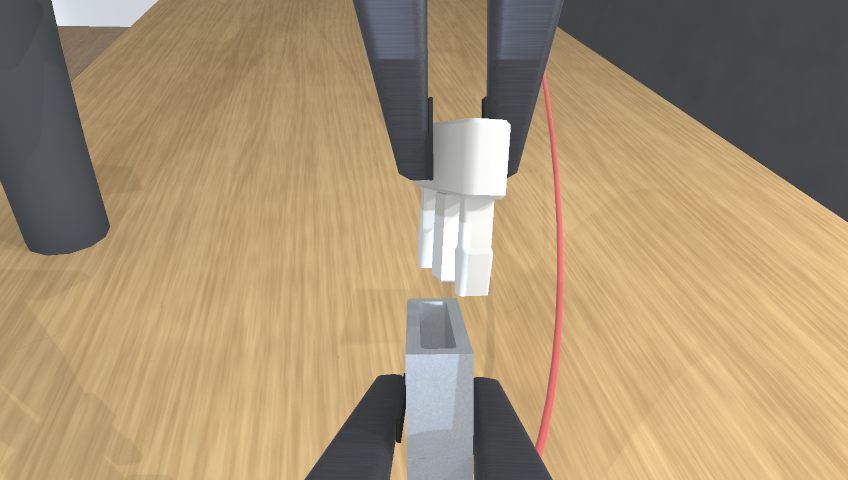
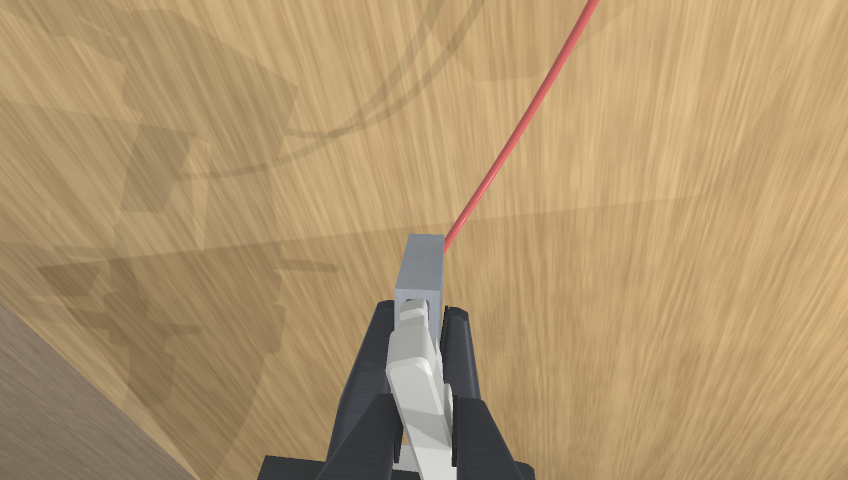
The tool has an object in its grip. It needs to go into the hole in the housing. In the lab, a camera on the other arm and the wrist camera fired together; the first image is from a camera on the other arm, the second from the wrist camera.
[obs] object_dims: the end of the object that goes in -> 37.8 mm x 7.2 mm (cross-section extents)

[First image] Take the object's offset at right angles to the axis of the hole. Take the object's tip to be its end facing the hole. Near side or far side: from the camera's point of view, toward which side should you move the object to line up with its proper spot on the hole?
Near side

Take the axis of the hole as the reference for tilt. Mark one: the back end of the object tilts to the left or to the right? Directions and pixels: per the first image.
right

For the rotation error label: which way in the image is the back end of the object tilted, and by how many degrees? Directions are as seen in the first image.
Right, 3°

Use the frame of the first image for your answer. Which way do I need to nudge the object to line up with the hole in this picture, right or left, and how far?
Left, 3.6 mm
